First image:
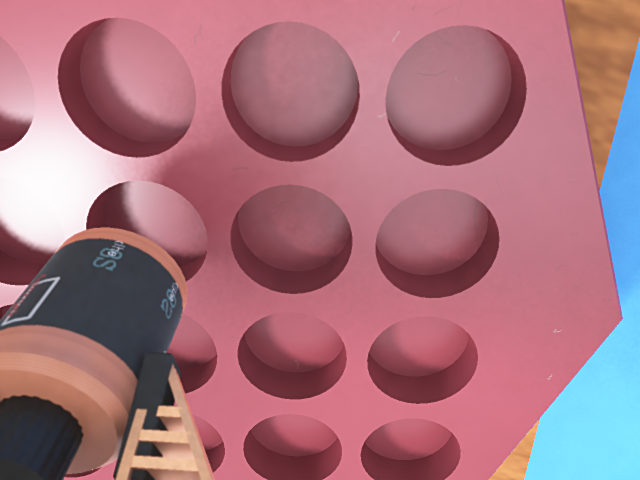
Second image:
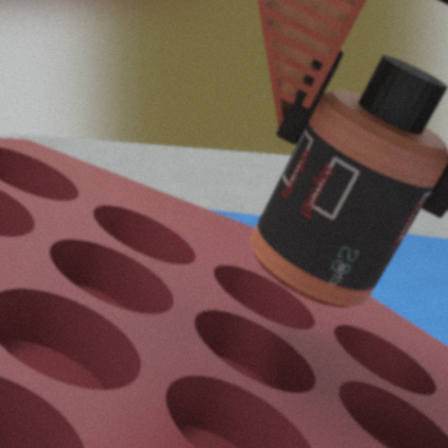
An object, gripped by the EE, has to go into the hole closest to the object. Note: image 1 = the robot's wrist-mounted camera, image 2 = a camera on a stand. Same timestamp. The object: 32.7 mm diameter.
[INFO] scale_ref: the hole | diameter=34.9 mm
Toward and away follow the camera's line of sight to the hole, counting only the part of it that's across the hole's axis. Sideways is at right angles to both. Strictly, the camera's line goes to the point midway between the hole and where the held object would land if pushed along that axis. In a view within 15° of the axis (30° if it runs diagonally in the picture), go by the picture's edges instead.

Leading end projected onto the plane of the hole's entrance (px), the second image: (261, 351)
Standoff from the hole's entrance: 24.2 mm

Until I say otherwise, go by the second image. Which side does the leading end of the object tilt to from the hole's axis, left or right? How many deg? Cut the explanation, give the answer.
Right, 1°
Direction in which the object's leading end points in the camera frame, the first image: [0.06, -0.55, 0.84]
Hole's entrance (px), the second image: (255, 349)

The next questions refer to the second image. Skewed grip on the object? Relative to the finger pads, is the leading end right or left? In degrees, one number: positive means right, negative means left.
+1
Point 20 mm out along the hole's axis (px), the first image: (123, 272)
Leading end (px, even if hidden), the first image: (123, 279)
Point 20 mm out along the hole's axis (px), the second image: (291, 283)
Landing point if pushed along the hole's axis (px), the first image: (153, 236)

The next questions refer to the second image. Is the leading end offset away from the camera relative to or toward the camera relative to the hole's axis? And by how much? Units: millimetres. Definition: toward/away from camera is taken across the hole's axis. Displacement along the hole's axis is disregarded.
Away, 0.9 mm
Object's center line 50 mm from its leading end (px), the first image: (20, 455)
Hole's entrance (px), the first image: (147, 237)
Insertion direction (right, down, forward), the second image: [-0.44, 0.87, 0.24]
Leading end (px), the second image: (305, 272)
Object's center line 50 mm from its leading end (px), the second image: (402, 93)

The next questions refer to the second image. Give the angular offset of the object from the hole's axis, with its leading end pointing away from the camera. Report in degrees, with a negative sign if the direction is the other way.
+7

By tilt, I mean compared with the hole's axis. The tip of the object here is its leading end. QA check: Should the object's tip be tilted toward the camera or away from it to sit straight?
The tip should be tilted 7° toward the camera.

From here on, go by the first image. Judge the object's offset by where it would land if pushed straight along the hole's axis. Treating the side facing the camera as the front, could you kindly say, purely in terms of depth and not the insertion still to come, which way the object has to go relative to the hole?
Toward the back

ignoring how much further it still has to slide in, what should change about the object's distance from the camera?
make it farther
